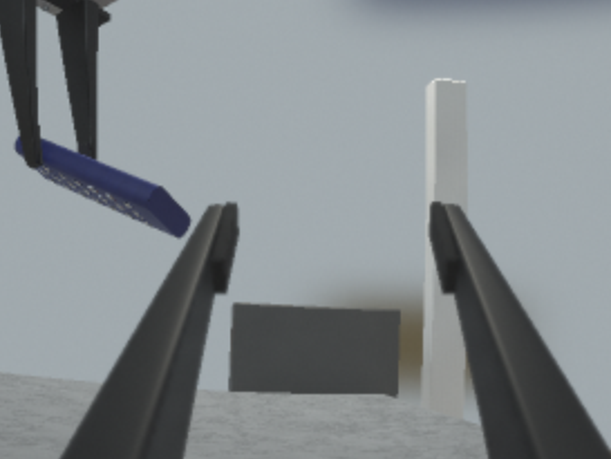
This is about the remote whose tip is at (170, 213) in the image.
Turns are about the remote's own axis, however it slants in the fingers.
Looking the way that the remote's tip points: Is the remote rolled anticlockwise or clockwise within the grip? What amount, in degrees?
anticlockwise, 20°
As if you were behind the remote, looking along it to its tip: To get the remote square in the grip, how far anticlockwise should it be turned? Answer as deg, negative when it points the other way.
-20
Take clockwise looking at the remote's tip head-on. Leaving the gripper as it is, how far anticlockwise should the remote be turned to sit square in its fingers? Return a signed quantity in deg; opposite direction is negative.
20
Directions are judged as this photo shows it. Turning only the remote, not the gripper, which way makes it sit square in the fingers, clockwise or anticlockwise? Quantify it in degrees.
anticlockwise, 20°
